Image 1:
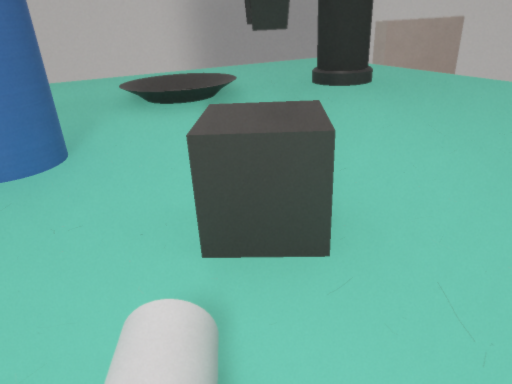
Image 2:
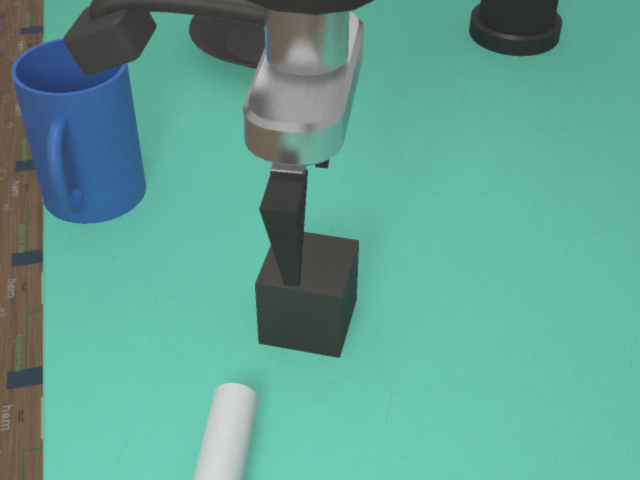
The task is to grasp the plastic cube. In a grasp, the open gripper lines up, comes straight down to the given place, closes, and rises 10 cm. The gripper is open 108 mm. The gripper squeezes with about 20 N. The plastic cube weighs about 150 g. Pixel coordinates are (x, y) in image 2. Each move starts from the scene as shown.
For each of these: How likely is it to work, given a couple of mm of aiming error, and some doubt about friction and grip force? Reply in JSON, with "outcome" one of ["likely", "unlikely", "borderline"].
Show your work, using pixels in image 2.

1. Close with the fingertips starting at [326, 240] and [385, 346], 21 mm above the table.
Way in: clear.
The fingers overlap it by 35 mm from their tips.
They meet a corner or a slope.
That's too steep for friction to hold.
Answer: {"outcome": "unlikely"}

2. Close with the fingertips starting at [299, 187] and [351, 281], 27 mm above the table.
Way in: a finger hits the plastic cube at [347, 251].
Answer: {"outcome": "unlikely"}
